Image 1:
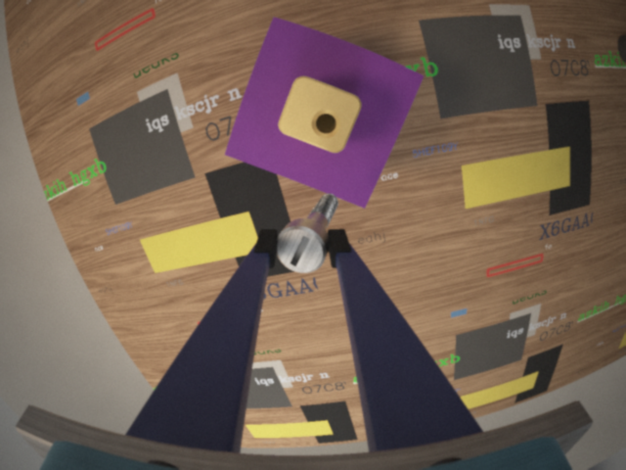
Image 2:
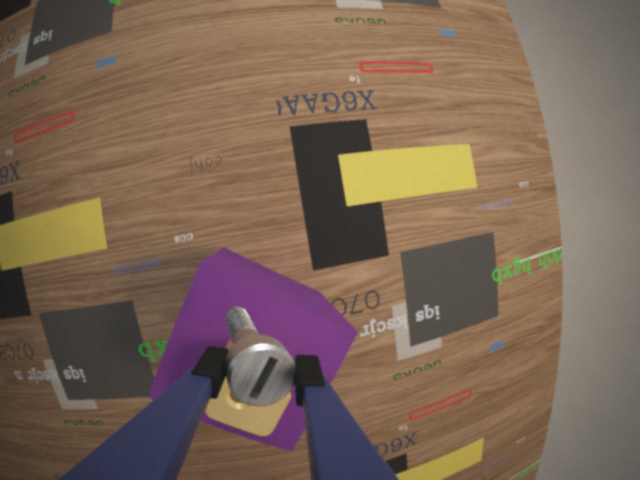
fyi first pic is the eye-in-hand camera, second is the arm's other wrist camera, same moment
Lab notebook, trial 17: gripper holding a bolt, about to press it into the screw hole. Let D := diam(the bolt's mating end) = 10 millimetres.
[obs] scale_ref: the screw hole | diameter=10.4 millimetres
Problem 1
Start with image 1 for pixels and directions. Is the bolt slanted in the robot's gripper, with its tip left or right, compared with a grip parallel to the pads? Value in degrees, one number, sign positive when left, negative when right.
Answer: -15

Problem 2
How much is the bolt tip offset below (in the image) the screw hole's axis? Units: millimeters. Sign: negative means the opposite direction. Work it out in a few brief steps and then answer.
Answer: Tip at (329, 202), screw hole at (326, 123)
Gap along the axis ≈ 2.1 mm
Pushed straight in, it lands at (329, 200)
Its miss has a component of 77.3 px down in the image
Scale that way ≈ 1.92 px/mm
Offset = 77.3 / 1.92 = 40.3 mm
=> 40.3

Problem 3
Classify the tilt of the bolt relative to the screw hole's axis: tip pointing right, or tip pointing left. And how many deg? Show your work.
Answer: Tip at (329, 202)
50 mm back along its center line: (305, 242)
If it were straight, that would be at (328, 243)
The difference has a component of 23.5 px left
At about 2.65 px/mm, that's 23.5 / 2.65 = 8.9 mm
Its rear end leans asin(8.9 / 50) = 10° that way, so its tip points right
=> Right, 10°
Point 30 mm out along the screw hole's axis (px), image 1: (325, 128)
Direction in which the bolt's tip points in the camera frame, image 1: [0.24, -0.39, 0.89]
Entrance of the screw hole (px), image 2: (240, 396)
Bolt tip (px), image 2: (236, 317)
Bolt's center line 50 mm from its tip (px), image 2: (257, 365)
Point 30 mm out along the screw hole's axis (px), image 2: (237, 433)
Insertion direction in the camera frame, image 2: [-0.17, -0.04, 0.98]
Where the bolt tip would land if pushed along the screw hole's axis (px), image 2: (237, 316)
